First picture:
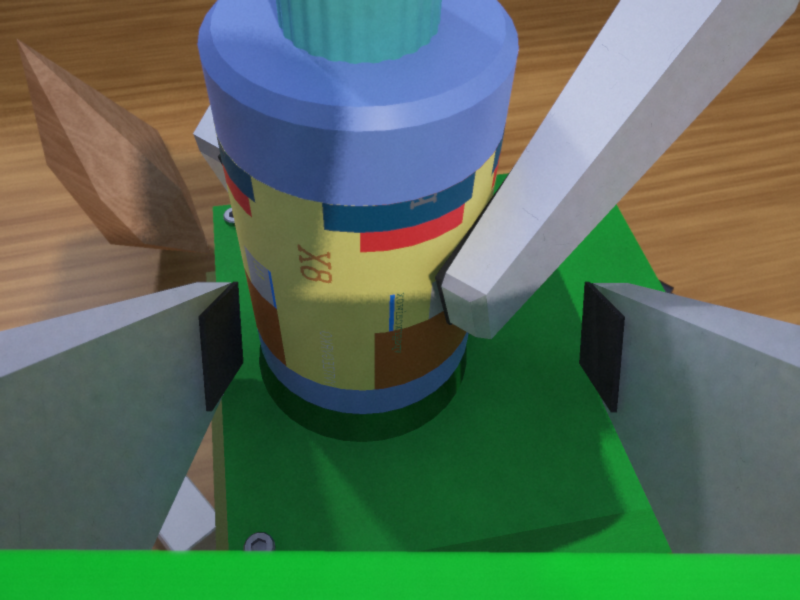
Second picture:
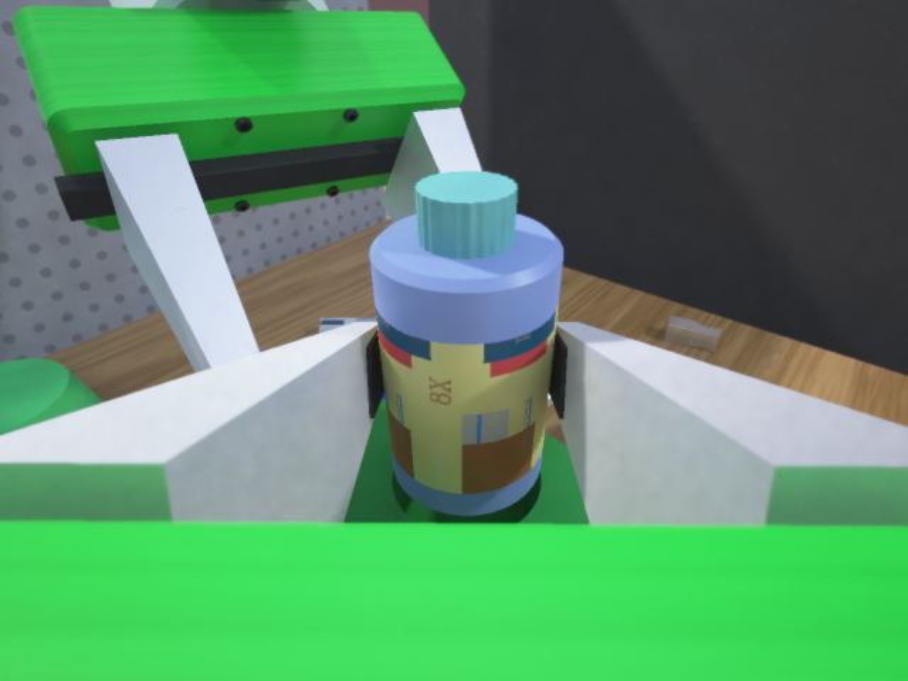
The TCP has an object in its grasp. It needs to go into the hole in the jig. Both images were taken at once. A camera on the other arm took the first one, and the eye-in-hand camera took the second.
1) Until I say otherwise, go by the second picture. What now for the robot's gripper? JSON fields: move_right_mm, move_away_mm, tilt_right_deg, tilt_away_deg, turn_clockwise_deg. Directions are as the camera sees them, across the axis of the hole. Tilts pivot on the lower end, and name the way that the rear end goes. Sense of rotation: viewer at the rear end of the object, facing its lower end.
{"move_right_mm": 0.0, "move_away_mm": 0.4, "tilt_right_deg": 0, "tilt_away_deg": 0, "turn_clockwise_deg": 0}
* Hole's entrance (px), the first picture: [363, 348]
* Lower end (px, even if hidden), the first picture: [364, 328]
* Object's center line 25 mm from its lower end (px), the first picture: [363, 247]
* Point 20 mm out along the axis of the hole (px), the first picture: [362, 290]
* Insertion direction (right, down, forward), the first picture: [-0.03, 0.63, 0.78]
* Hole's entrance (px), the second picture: [466, 474]
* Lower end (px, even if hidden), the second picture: [466, 459]
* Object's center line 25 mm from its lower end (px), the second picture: [466, 393]
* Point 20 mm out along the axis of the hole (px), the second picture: [466, 425]
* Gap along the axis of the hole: 7.0 mm
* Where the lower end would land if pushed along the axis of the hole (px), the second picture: [466, 475]
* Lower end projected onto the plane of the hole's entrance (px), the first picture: [364, 347]

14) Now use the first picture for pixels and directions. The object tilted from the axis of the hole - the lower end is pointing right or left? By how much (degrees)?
0 deg
